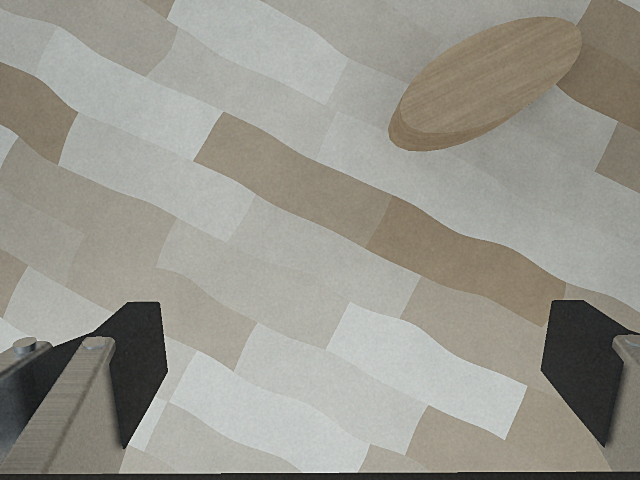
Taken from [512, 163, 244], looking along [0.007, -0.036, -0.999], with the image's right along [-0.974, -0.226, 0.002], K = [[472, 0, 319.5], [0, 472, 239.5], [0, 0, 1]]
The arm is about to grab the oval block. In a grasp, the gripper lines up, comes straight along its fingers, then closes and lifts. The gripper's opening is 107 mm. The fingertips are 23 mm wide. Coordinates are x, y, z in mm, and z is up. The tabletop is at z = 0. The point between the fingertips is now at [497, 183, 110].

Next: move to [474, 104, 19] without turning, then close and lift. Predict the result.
A finger catches its edge, and pushes it aside.
